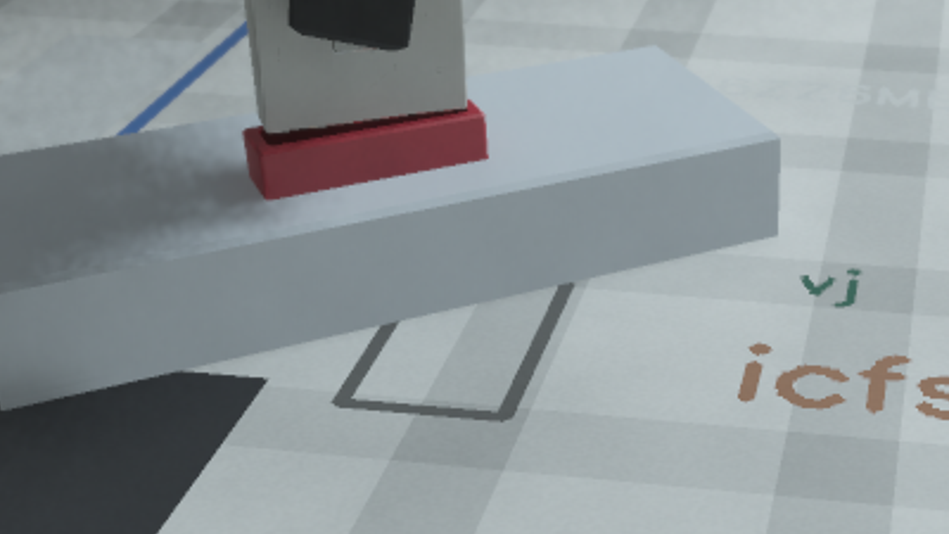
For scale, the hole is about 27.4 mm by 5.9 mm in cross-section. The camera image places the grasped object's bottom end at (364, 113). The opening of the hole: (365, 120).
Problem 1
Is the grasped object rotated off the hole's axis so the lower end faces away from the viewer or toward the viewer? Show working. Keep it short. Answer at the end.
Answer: Lower end at (364, 113)
10 mm back along its center line: (358, 41)
If it were straight, that would be at (356, 40)
The difference has a component of 1.2 px toward the viewer
At about 2.67 px/mm, that's 1.2 / 2.67 = 0.4 mm
Its top leans asin(0.4 / 10) = 2° that way, so its lower end points away from the viewer
So: Away
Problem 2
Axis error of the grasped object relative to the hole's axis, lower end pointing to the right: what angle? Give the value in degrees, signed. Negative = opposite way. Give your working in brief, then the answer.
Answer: Lower end at (364, 113)
10 mm back along its center line: (358, 41)
If it were straight, that would be at (356, 40)
The difference has a component of 2.6 px to the right
At about 7.87 px/mm, that's 2.6 / 7.87 = 0.3 mm
Its top leans asin(0.3 / 10) = 2° that way, so its lower end points to the left
So: -2
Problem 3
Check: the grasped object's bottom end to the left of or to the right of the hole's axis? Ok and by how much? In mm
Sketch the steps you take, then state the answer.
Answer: Lower end at (364, 113), hole at (365, 120)
Gap along the axis ≈ 1.1 mm
Pushed straight in, it lands at (365, 120)
Its miss has a component of 0.5 px to the right
Scale that way ≈ 7.64 px/mm
Offset = 0.5 / 7.64 = 0.1 mm
So: Right, 0.1 mm
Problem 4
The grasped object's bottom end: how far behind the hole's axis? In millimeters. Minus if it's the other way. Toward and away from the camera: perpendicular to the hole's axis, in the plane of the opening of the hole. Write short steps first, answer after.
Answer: Lower end at (364, 113), hole at (365, 120)
Gap along the axis ≈ 1.1 mm
Pushed straight in, it lands at (365, 120)
Its miss has a component of 0.2 px toward the viewer
Scale that way ≈ 2.88 px/mm
Offset = 0.2 / 2.88 = 0.1 mm
So: -0.1
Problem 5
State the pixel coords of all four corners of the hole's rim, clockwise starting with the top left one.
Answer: (257, 130), (455, 96), (469, 111), (268, 146)
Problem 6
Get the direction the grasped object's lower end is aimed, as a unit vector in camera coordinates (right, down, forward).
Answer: [-0.06, 0.80, 0.59]
